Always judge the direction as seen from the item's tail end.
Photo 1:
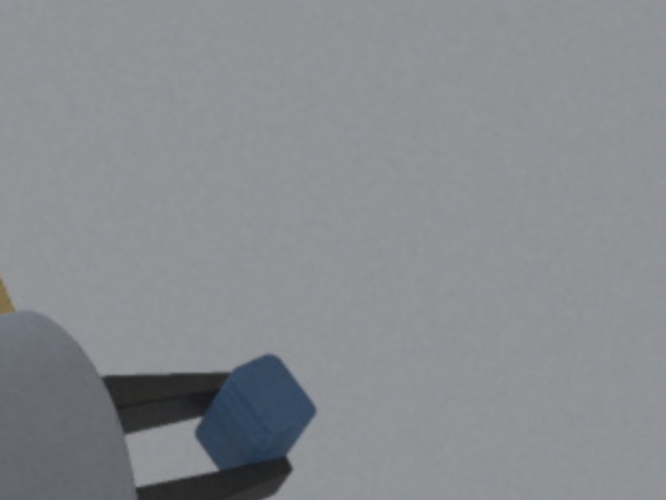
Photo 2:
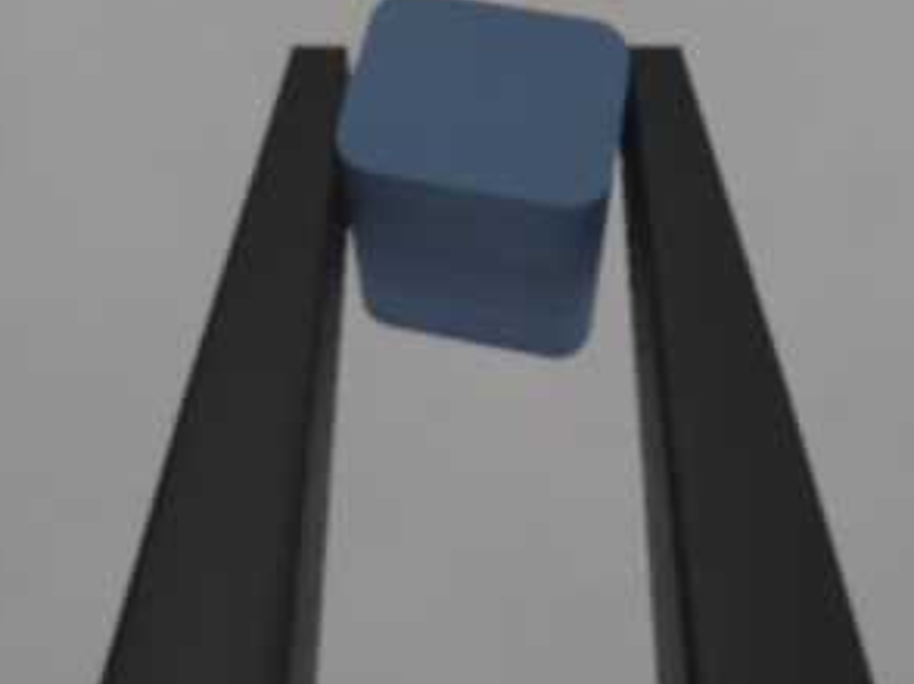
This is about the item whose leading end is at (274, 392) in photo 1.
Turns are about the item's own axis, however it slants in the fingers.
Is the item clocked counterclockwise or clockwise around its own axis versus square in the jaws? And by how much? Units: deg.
clockwise, 11.2 degrees
